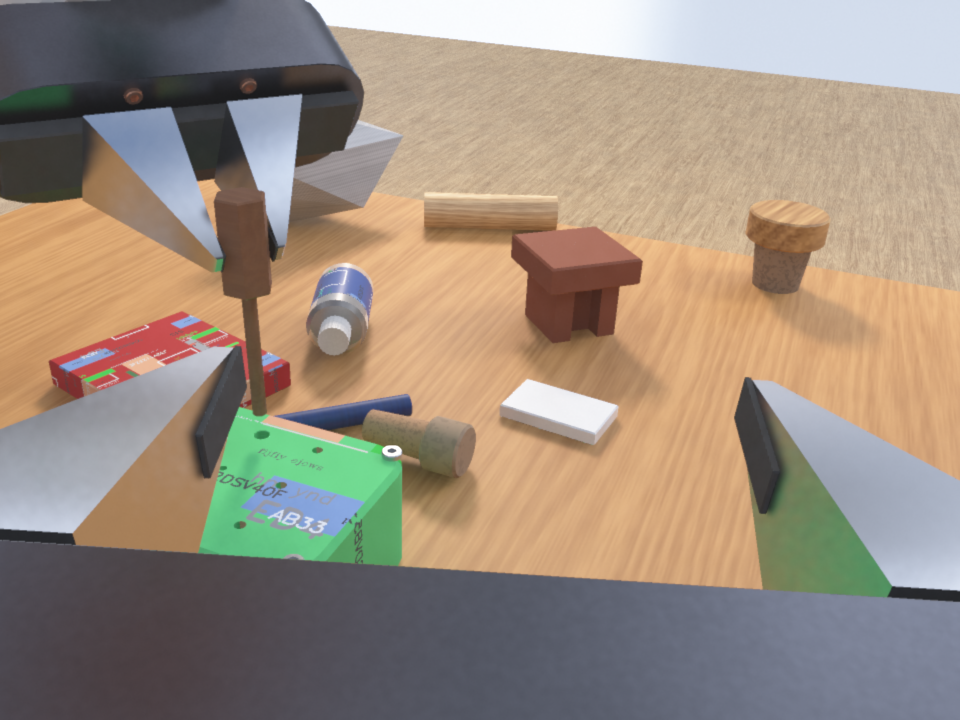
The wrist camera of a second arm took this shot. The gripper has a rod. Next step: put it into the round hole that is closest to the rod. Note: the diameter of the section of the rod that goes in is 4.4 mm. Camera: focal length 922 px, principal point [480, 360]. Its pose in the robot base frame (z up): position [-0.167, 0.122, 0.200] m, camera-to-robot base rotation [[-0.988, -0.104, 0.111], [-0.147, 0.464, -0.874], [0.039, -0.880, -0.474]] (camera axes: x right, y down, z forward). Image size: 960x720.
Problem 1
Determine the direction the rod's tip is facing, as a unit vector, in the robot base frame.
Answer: [0.00, -0.01, -1.00]
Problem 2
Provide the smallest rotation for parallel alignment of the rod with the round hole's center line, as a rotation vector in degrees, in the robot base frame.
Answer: [0, 0, 0]
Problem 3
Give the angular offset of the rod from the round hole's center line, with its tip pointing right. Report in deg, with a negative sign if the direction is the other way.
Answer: 0
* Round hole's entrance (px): [261, 434]
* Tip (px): [259, 413]
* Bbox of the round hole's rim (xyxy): [253, 430, 269, 438]
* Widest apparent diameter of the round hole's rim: 16 px
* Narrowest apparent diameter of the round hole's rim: 8 px
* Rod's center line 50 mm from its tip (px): [246, 266]
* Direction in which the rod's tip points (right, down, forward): [-0.03, 0.88, 0.48]
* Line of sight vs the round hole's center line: 57°
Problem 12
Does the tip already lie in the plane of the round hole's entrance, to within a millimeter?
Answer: No
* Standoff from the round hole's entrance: 7.9 mm
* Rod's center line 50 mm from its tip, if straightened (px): [247, 266]
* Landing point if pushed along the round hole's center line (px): [261, 434]
